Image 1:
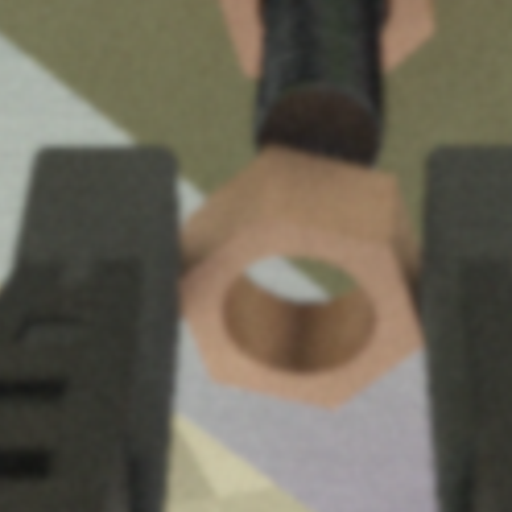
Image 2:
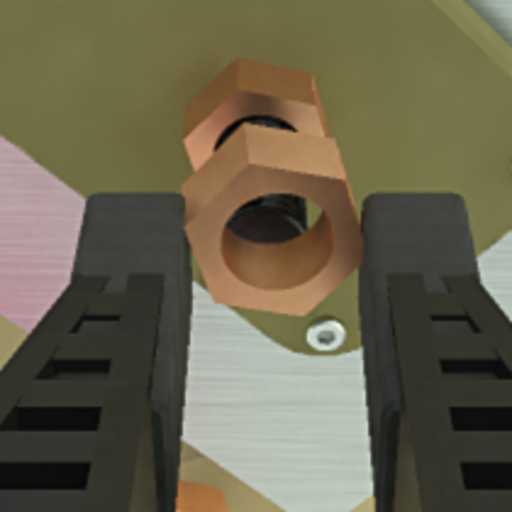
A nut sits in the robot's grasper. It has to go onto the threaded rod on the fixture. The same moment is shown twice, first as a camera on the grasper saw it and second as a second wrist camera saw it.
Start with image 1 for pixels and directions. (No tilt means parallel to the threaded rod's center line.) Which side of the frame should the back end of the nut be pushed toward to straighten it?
Right
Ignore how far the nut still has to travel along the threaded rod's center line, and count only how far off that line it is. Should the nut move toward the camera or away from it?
toward
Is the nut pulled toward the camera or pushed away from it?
pushed
